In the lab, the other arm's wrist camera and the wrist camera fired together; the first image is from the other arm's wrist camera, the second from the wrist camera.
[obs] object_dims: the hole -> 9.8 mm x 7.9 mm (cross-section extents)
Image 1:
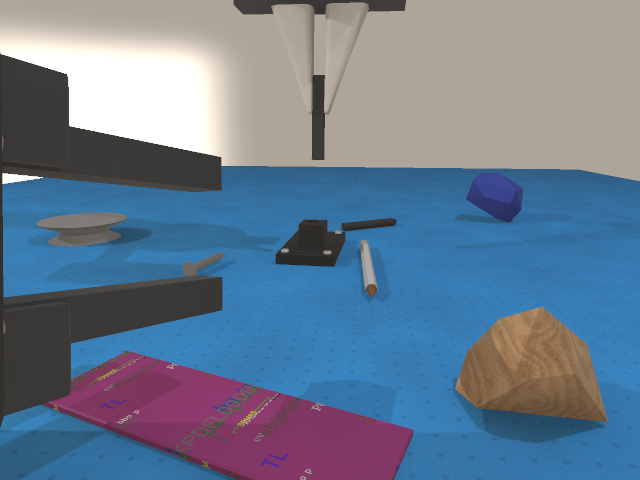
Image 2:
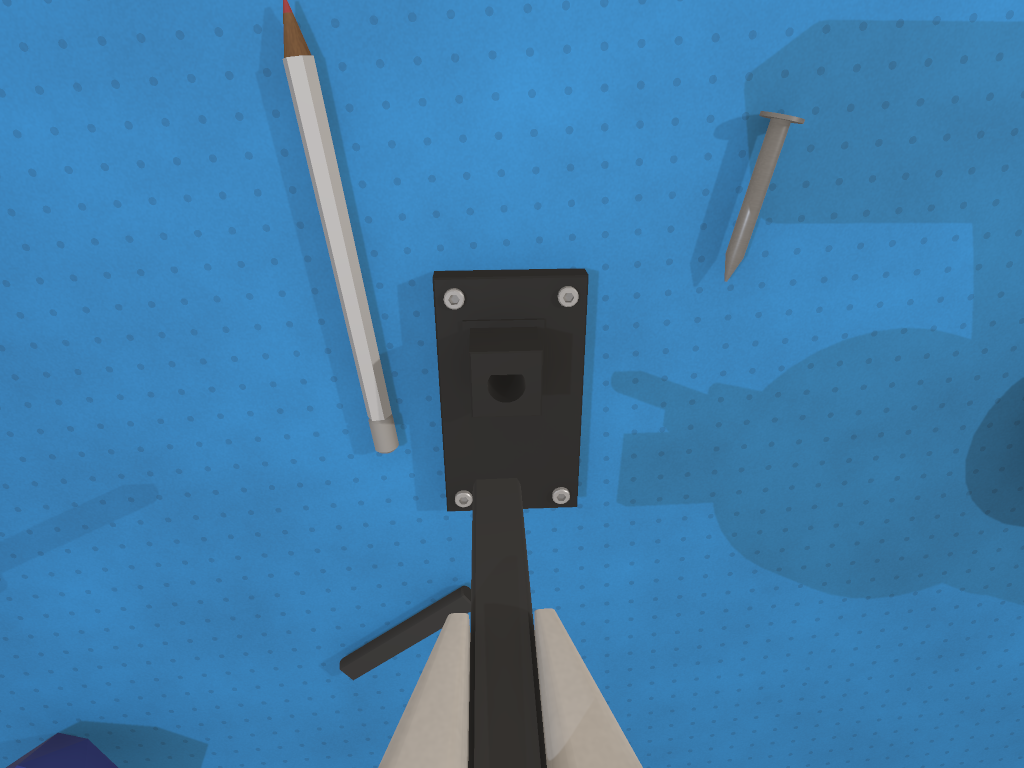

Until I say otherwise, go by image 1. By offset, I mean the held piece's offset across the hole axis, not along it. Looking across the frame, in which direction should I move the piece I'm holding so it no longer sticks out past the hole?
To the left.
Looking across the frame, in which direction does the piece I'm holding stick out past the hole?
To the right.
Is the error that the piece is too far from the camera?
No
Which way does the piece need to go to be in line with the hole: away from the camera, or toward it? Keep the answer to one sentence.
It needs to go away from the camera.
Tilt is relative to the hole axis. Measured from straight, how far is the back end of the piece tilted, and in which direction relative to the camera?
3.6°, away from the camera
